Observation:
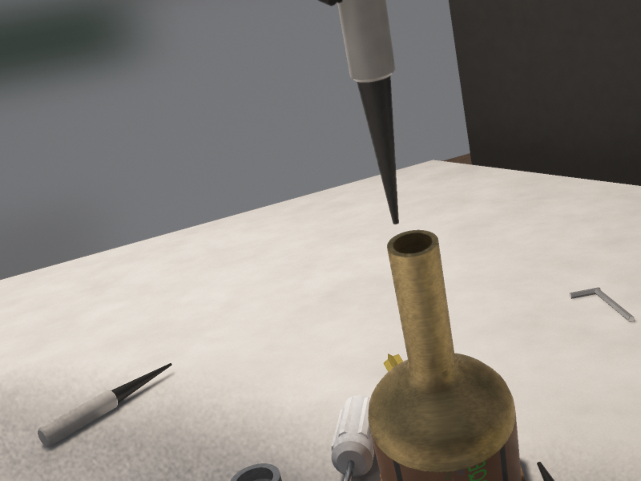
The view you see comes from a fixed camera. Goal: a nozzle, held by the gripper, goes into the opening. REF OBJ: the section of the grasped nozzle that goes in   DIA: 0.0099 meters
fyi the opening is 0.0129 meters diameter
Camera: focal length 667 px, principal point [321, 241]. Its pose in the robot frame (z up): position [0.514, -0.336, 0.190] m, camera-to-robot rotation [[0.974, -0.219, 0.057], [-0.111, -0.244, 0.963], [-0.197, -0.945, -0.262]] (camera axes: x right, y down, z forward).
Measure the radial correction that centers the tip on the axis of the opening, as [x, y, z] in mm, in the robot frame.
[4.2, -0.3, 0.1]
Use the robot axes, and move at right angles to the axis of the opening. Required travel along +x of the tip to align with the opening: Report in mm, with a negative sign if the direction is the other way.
4
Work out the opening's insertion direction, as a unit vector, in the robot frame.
[0.04, 0.24, -0.97]
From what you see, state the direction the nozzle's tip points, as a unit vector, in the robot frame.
[0.02, 0.24, -0.97]
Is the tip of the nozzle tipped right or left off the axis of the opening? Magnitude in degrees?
Left, 1°
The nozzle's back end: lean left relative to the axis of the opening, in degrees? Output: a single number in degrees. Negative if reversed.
-1
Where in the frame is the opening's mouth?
[412, 243]
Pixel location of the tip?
[395, 222]
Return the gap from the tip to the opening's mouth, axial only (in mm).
9 mm
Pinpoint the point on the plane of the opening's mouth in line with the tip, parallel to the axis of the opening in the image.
[399, 245]
